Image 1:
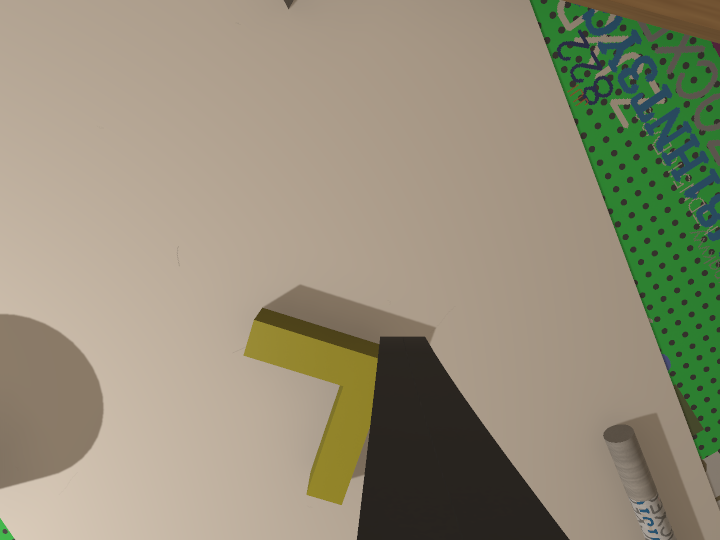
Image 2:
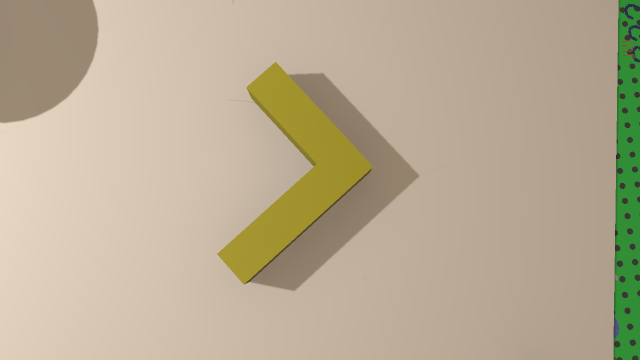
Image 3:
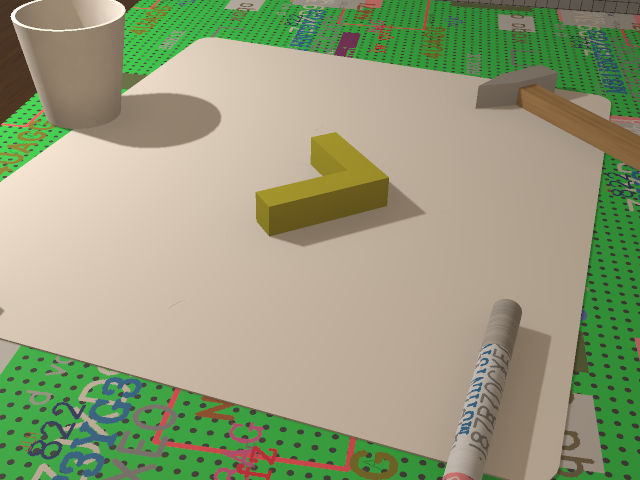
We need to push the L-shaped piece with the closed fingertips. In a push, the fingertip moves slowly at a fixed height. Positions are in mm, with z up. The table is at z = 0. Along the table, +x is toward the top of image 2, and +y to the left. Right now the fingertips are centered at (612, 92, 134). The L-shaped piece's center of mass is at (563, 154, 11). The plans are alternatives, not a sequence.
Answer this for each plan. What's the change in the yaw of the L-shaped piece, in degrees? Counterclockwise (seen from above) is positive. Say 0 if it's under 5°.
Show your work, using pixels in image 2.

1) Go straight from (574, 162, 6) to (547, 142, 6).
Center of mass: (296, 174)
Path: (282, 155) to (319, 204)
The line of the push goes through the center of mass.
That leaves almost no lever to turn it.
Answer: 0

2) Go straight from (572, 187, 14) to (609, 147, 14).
Center of mass: (296, 174)
Path: (233, 155) to (310, 87)
Looking along the push, its line passes 30 mm left of the center of mass.
Pushing on the left turns it clockwise.
Answer: -28
